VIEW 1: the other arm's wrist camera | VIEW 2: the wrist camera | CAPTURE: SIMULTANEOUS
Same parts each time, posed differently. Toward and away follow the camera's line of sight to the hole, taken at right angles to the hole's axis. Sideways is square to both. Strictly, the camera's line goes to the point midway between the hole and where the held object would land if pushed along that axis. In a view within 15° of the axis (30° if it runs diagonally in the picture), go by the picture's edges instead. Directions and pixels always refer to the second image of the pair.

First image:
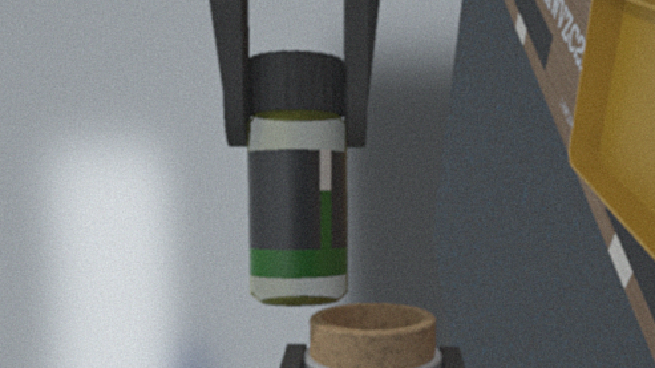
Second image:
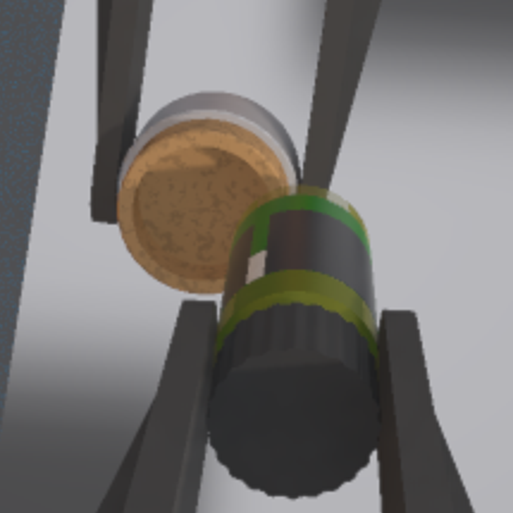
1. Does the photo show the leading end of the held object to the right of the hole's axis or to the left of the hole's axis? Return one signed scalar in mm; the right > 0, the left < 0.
16.9

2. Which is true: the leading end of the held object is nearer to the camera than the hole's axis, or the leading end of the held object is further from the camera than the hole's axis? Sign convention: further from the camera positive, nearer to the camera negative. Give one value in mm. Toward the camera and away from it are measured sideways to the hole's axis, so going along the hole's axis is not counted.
1.0

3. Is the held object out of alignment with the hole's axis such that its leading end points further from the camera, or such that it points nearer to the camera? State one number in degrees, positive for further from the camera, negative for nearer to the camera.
-4.6

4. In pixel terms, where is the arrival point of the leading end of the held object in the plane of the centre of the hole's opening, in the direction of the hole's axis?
[301, 237]

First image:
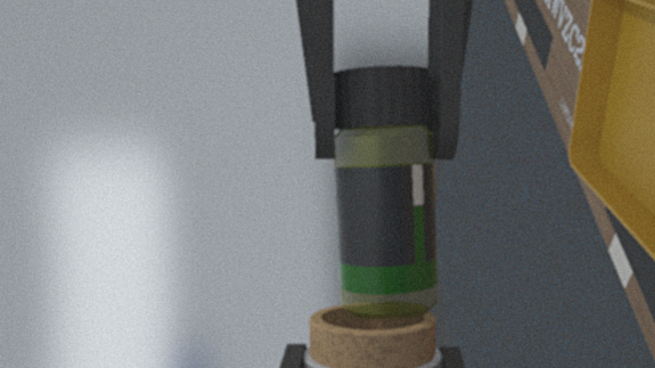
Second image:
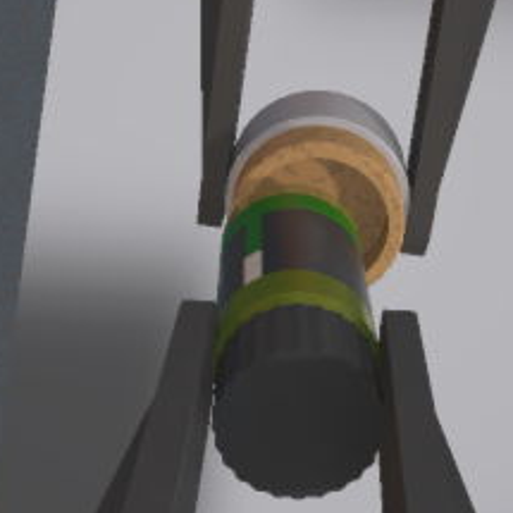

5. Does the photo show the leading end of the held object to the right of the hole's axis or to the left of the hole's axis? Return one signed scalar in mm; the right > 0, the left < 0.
-4.3

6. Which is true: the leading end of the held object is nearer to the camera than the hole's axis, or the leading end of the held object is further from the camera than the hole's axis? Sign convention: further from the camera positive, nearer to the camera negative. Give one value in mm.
2.9

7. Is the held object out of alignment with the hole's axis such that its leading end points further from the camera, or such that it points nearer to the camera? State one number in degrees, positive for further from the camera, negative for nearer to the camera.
-0.1

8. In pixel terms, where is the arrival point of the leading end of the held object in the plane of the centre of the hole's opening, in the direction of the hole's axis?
[289, 240]

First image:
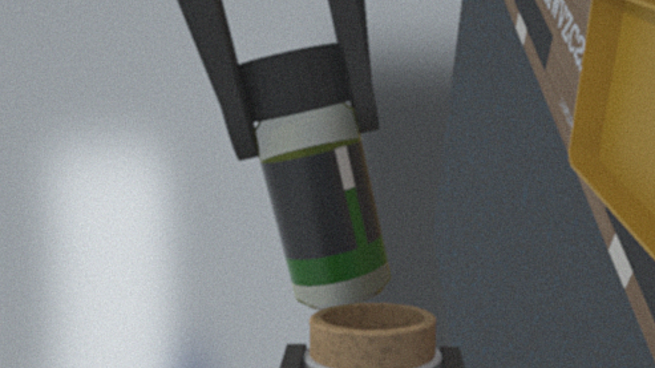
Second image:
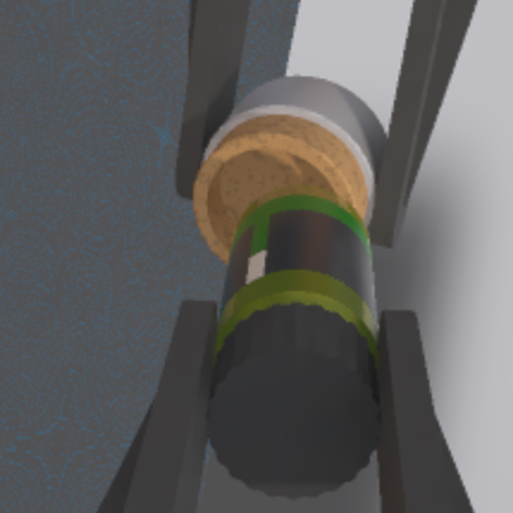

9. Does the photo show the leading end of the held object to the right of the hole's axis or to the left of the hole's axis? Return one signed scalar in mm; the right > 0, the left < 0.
6.6

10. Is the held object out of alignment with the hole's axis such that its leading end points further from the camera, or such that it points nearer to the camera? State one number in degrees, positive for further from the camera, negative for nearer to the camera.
10.1

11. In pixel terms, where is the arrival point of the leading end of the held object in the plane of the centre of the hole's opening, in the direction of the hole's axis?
[308, 230]

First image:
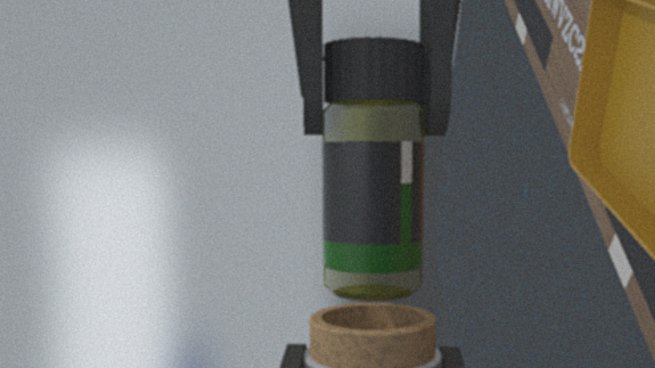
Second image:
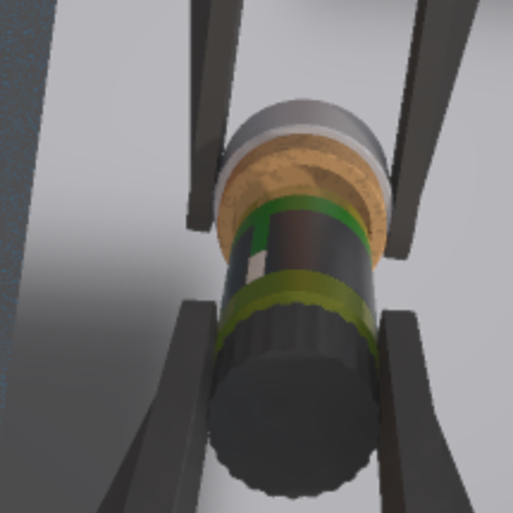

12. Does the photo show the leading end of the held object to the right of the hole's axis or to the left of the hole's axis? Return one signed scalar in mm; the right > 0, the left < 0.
0.0

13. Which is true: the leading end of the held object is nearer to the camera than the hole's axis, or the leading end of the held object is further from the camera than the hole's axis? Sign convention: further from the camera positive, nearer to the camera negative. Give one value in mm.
0.0

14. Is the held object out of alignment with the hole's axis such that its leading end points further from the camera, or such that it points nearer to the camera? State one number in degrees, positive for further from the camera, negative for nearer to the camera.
0.0

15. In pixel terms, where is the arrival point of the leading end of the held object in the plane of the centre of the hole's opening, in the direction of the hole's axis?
[301, 230]
